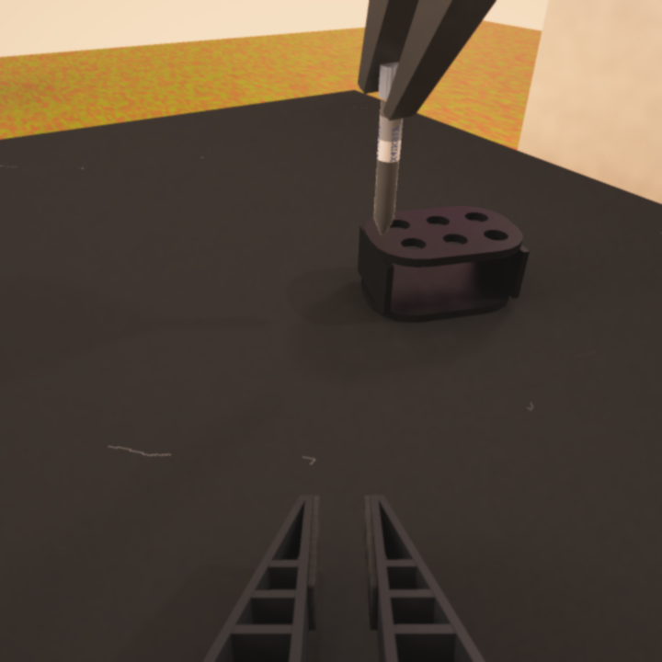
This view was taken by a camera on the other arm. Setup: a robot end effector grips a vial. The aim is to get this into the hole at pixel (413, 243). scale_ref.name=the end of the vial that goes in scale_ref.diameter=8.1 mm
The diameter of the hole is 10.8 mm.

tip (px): (382,234)
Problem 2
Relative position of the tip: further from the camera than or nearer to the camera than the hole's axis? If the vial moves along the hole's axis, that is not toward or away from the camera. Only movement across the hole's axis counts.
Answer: nearer
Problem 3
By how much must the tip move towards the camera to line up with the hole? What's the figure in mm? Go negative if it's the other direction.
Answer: -13.3
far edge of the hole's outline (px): (413,238)
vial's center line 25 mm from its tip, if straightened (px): (387,174)
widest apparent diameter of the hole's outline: 25 px
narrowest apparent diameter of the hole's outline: 11 px
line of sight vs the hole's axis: 63°
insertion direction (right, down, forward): [-0.01, 0.81, 0.58]
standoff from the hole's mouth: 9.6 mm
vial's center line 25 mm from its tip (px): (387,174)
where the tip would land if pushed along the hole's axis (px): (381,255)
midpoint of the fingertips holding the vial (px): (385,102)
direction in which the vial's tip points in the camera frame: [-0.01, 0.81, 0.58]
